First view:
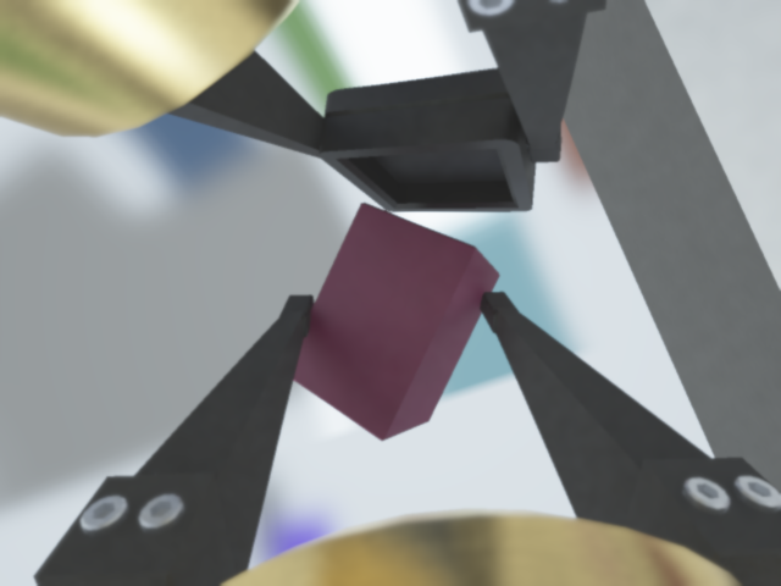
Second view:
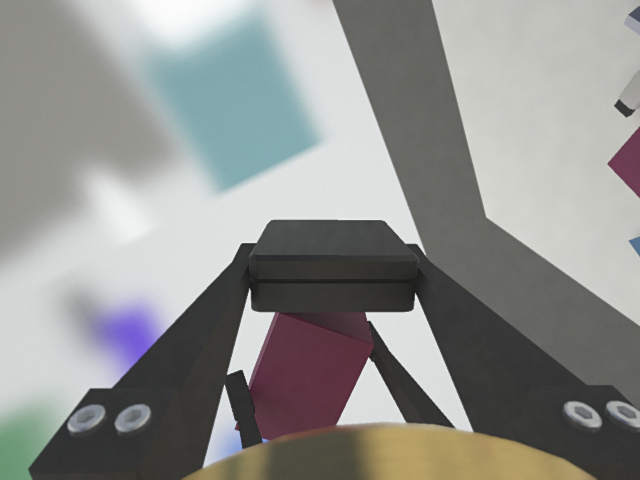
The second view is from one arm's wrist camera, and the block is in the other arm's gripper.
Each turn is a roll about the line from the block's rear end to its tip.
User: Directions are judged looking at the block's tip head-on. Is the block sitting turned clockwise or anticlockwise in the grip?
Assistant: clockwise
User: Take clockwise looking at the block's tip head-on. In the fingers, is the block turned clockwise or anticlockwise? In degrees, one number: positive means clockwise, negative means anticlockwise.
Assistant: 29
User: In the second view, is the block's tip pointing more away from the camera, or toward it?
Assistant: toward
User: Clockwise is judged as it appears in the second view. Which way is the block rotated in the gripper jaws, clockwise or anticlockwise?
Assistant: clockwise
